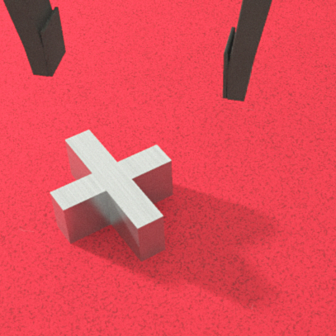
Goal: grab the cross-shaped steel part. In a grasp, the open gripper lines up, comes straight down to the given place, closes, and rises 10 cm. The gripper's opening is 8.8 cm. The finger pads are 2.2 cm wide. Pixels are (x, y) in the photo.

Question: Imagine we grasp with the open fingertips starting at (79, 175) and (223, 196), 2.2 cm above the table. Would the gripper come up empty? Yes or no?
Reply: Yes
